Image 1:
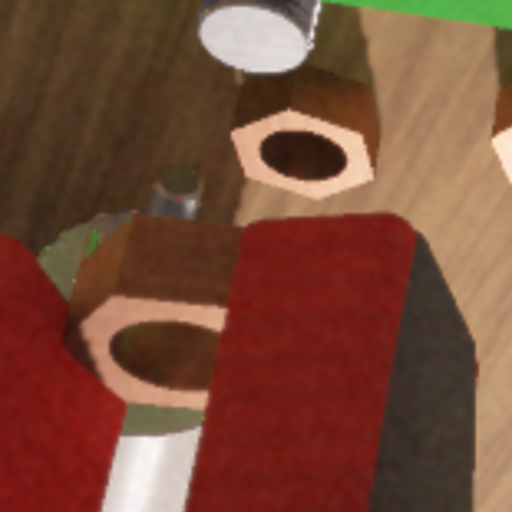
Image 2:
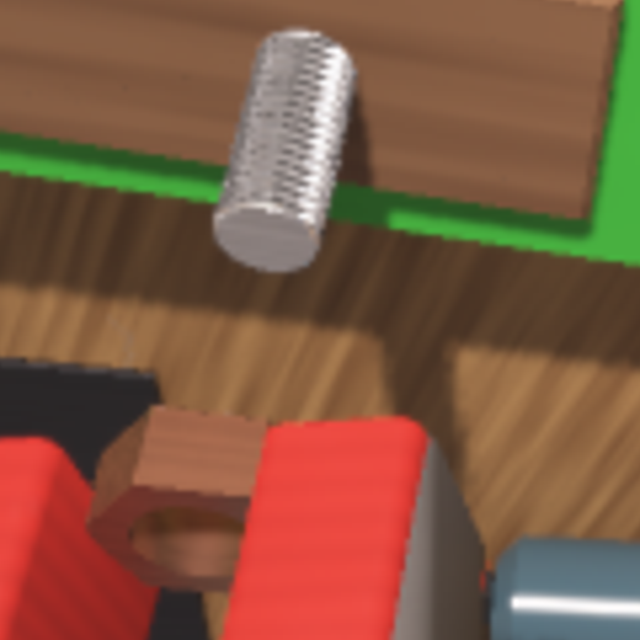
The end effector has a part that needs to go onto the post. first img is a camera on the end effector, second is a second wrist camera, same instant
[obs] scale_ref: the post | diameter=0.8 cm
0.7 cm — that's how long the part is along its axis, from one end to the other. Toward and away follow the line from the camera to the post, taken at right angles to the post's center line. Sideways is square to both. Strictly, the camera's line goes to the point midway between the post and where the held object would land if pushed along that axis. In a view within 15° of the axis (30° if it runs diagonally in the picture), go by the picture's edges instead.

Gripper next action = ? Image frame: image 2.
It's lined up and straight, so guide it straight on.

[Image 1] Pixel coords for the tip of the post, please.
(253, 40)

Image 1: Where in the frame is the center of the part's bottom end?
(199, 273)

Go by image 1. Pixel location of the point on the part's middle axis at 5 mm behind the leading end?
(185, 334)

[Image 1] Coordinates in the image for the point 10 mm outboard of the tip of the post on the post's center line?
(229, 146)

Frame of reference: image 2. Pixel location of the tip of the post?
(266, 240)

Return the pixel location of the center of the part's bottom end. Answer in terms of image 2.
(215, 463)

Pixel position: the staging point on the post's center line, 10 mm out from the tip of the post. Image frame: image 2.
(243, 341)

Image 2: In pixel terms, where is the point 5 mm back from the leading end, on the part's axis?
(202, 521)

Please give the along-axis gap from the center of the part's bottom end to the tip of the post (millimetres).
21.1 mm

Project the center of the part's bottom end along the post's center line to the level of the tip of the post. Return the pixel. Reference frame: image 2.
(267, 241)

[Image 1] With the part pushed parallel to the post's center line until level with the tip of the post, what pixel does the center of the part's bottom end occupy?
(252, 39)
